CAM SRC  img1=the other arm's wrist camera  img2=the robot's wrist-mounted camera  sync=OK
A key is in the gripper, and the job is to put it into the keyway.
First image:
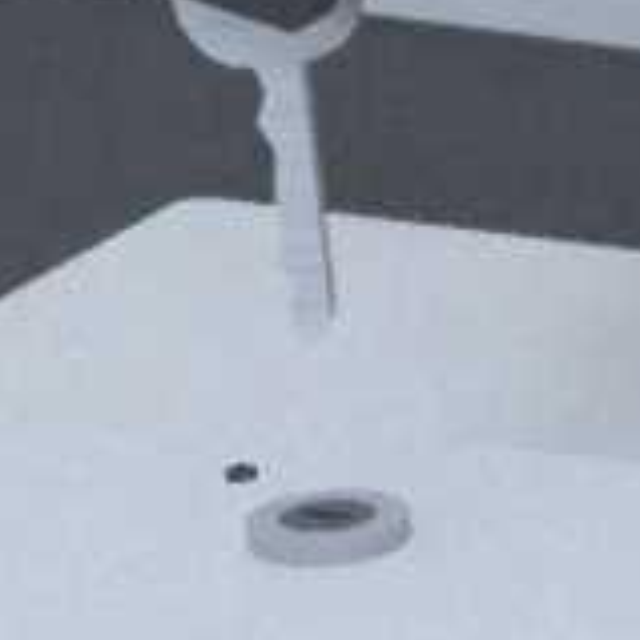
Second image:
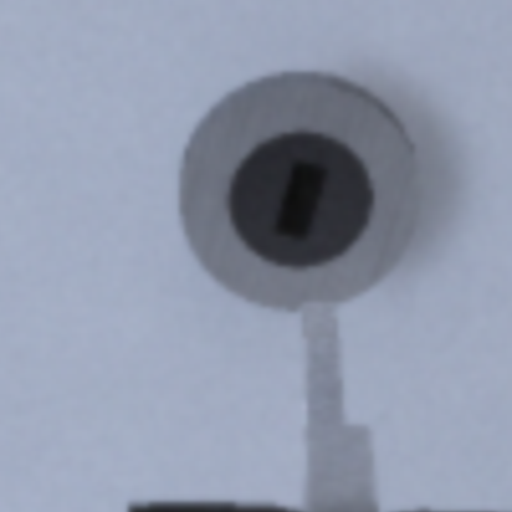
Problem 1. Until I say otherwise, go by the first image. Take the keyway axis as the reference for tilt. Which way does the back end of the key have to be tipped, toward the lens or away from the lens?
Away from the lens
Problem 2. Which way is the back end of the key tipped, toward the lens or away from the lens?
Toward the lens
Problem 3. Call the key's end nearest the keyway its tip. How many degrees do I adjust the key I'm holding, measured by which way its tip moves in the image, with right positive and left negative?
-2°
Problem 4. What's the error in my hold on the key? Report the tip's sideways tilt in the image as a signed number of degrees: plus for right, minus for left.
2°
